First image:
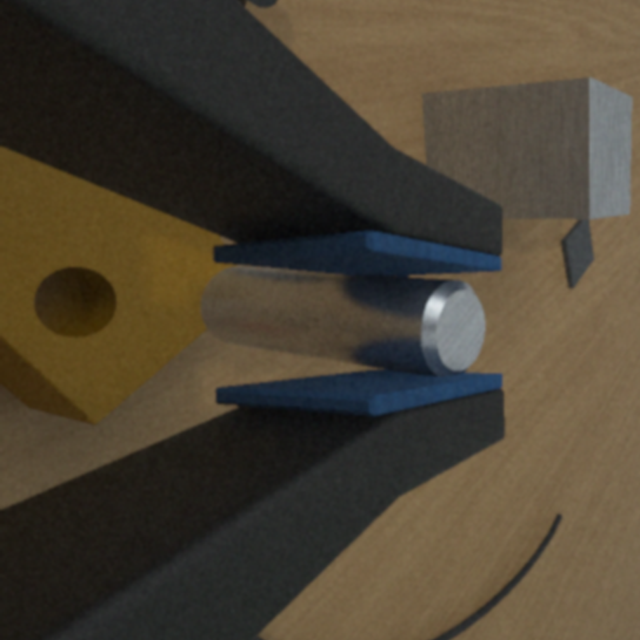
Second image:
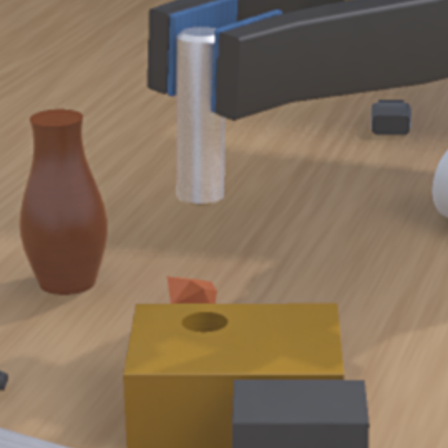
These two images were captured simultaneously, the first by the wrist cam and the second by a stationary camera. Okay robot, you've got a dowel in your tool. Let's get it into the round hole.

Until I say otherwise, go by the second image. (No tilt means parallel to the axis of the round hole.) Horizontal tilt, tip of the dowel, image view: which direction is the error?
Left
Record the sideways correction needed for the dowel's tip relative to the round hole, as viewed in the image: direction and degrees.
Right, 2°
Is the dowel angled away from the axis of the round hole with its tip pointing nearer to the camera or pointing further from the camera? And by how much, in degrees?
Nearer, 2°
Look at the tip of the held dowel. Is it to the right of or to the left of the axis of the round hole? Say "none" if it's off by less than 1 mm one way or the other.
none
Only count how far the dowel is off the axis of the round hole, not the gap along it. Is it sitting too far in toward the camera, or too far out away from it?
Too far in toward the camera
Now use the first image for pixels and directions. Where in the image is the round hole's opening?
(77,302)
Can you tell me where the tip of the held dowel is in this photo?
(235,305)
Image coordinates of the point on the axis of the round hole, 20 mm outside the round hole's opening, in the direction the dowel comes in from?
(139,309)
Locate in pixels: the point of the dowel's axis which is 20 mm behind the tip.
(314,314)
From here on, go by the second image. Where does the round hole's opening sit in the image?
(204,321)
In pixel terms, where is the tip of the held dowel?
(200,199)
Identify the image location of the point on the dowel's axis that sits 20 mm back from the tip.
(200,133)
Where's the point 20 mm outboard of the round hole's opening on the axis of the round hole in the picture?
(203,261)
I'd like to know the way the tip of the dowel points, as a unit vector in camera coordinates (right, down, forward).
[-0.01, 0.91, 0.41]
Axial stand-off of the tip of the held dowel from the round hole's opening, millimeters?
41.5 mm
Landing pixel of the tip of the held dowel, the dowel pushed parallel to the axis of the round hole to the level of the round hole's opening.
(203,327)
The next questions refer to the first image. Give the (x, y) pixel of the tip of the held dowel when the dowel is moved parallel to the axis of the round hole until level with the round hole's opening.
(96,291)
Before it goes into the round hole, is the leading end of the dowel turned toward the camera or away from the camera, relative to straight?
away
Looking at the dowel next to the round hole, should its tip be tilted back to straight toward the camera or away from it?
Its tip should be tilted back toward the camera.
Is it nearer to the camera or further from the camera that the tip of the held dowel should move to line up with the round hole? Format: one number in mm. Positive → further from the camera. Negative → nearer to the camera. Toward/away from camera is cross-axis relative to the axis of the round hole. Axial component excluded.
-3.0
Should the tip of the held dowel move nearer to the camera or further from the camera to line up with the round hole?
Nearer
